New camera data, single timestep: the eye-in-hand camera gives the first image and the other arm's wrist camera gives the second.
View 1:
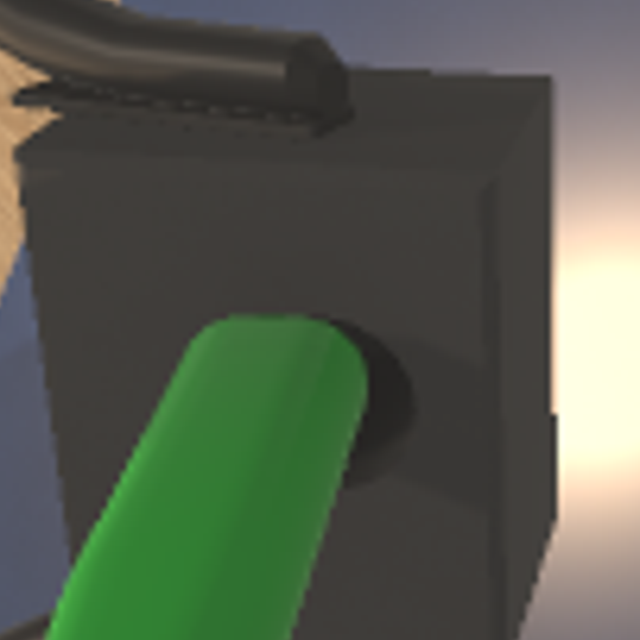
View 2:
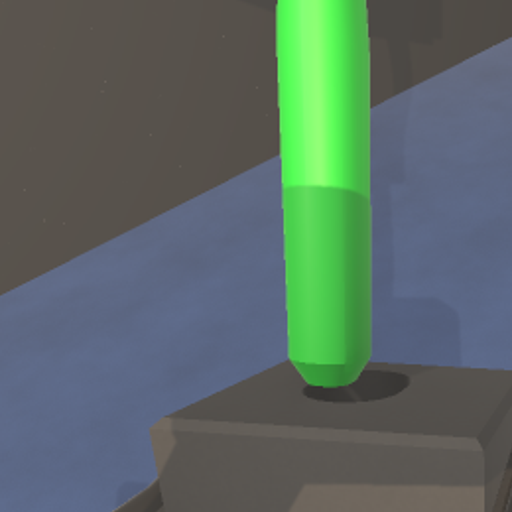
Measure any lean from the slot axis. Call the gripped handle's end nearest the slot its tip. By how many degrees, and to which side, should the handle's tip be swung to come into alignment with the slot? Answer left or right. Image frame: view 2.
4 degrees, right

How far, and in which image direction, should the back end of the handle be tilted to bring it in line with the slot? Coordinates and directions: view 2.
4° to the left

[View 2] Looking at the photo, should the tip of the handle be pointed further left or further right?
It should be pointed further right.

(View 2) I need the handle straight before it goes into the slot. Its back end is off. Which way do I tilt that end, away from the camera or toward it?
Toward the camera.

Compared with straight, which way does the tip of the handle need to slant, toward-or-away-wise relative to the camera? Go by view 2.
Away from the camera

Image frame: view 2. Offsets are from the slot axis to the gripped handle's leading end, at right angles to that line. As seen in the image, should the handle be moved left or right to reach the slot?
Right

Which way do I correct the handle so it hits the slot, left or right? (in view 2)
right
